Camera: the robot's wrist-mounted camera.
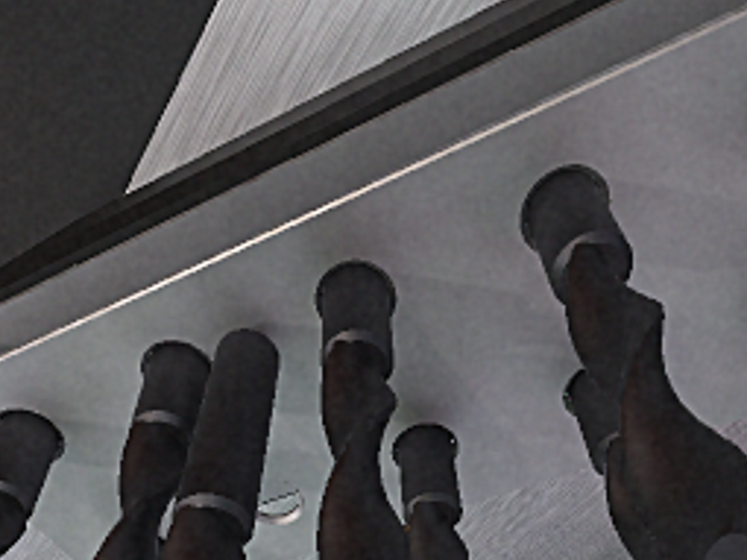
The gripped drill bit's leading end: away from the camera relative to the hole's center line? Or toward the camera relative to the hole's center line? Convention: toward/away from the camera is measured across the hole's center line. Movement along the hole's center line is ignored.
Toward
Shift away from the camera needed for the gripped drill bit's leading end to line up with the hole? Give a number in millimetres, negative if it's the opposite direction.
34.6
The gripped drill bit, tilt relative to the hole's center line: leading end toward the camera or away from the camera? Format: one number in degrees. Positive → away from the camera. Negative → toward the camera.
1
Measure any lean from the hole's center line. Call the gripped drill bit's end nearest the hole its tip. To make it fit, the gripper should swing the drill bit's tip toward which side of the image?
Left
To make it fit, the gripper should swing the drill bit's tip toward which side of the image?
Left
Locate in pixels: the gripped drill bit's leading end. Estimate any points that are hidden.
(248, 355)
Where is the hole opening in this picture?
(273, 502)
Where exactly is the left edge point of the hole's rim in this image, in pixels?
(246, 499)
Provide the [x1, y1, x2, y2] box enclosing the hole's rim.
[246, 482, 299, 521]
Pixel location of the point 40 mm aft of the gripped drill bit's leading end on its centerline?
(213, 522)
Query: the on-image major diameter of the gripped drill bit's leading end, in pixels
52 px
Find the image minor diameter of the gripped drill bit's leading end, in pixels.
44 px
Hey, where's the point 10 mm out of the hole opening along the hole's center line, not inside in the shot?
(270, 537)
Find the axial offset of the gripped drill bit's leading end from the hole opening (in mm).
2.0 mm
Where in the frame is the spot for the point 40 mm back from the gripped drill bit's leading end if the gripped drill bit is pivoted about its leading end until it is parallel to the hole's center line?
(224, 528)
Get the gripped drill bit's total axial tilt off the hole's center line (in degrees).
2°
